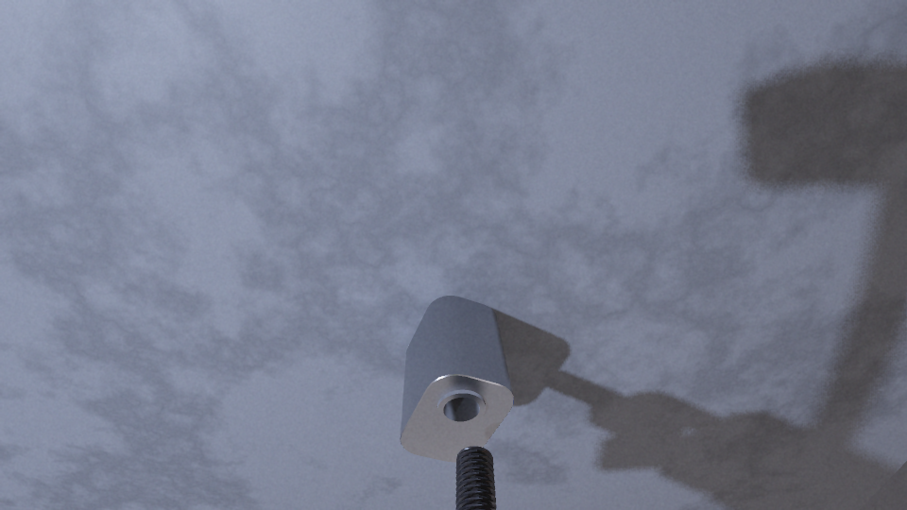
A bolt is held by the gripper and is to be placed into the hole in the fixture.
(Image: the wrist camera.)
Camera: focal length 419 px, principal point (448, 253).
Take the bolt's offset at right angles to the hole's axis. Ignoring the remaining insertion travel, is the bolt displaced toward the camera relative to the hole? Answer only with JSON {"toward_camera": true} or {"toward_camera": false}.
{"toward_camera": false}

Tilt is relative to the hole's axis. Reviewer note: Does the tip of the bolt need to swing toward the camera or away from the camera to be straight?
The tip needs to swing 4° toward the camera.

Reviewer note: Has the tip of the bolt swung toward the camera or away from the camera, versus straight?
The tip has swung 4° away from the camera.

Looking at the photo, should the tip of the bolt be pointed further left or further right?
It should be pointed further left.

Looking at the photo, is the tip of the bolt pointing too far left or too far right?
It's pointing too far right.

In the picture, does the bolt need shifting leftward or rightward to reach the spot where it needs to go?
It needs shifting leftward.
